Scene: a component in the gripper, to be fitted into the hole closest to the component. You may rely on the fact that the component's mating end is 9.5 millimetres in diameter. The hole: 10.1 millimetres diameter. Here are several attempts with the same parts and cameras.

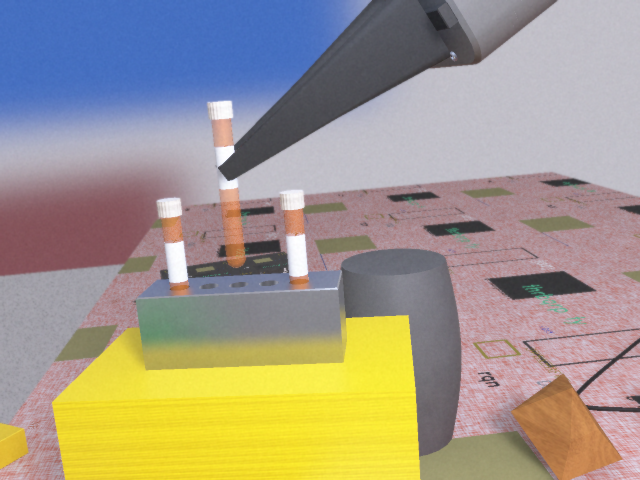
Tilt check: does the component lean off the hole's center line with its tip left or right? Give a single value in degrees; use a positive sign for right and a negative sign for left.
0.0
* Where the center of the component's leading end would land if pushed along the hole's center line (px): [238, 284]

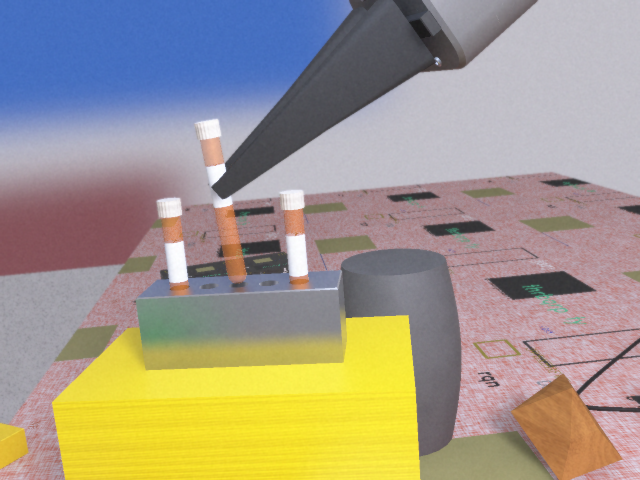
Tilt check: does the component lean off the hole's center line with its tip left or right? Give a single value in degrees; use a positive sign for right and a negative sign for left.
5.1
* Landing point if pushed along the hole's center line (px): [239, 284]

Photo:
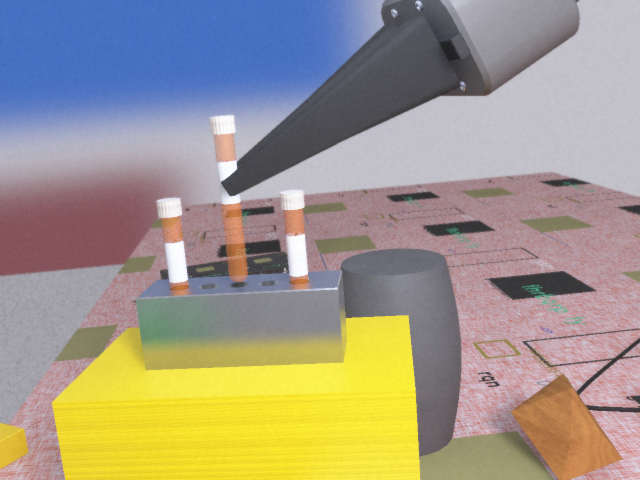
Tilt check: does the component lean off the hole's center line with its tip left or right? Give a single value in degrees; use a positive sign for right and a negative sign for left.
0.0
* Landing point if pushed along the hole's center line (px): [239, 286]

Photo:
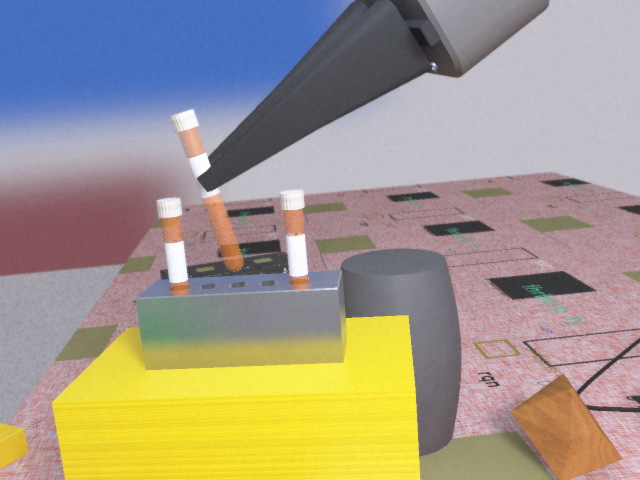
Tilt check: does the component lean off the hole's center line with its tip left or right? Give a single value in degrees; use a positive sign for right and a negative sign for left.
12.9
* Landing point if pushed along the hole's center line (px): [238, 284]

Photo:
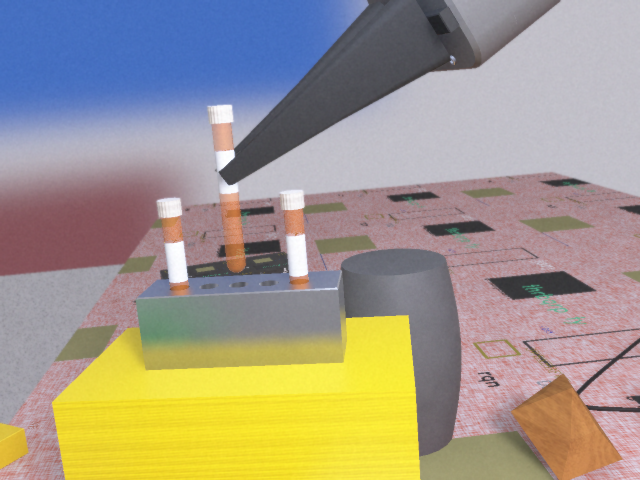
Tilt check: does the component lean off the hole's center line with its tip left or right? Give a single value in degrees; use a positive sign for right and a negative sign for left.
0.0
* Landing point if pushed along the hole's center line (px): [238, 286]
